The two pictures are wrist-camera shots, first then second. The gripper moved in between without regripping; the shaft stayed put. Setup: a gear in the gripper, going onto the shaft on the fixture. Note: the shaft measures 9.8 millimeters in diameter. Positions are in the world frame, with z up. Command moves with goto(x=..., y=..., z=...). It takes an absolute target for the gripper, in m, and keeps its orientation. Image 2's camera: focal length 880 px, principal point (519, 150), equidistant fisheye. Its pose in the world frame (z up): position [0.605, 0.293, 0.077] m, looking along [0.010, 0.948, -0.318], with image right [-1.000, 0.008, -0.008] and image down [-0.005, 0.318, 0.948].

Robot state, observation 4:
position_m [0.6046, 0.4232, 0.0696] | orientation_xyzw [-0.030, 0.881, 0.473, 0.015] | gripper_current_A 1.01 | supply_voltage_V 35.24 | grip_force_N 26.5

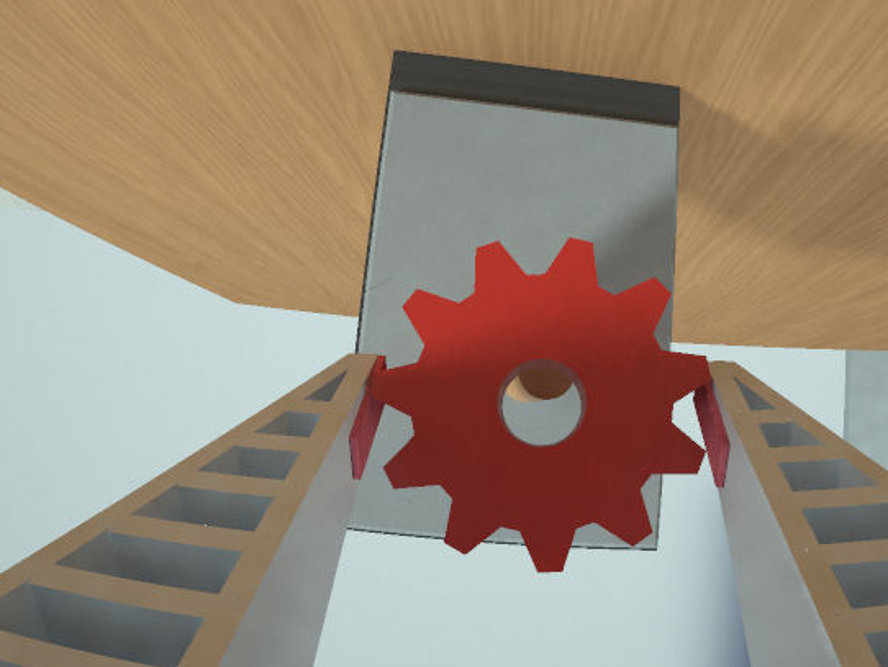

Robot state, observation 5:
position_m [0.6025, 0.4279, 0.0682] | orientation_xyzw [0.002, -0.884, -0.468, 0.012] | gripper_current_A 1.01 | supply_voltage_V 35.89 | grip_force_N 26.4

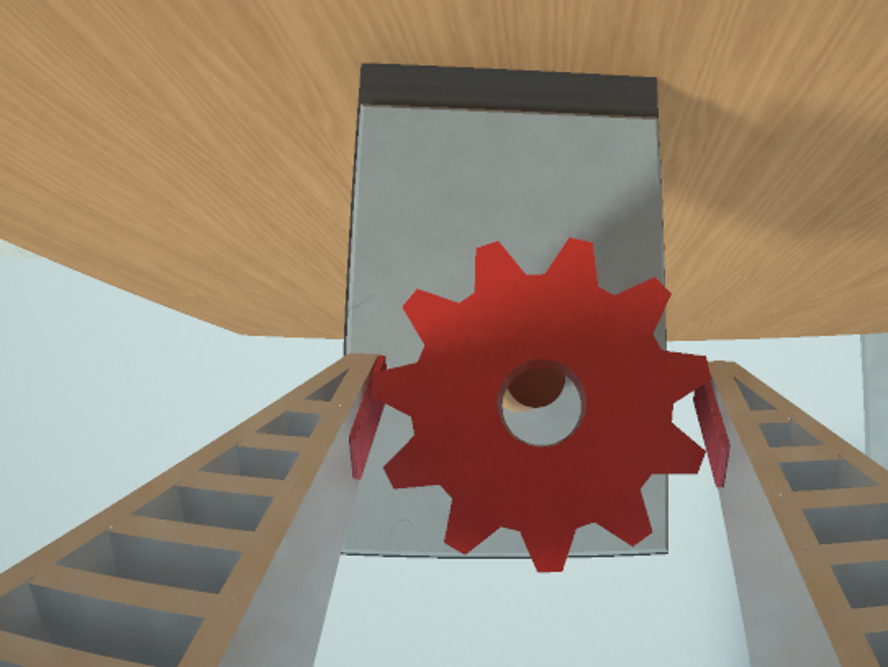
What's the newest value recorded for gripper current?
1.01 A

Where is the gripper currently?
[0.6025, 0.4279, 0.0682]

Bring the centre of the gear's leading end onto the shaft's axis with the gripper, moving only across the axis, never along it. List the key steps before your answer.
Now at [0.6025, 0.4279, 0.0682]
Move by [0.0003, 0.0000, -0.0048]
x: 0.6025 + 0.0003 = 0.6028
y: 0.4279 + 0.0000 = 0.4279
z: 0.0682 - 0.0048 = 0.0634
Answer: goto(x=0.6028, y=0.4279, z=0.0634)

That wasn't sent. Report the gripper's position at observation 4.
[0.6046, 0.4232, 0.0696]
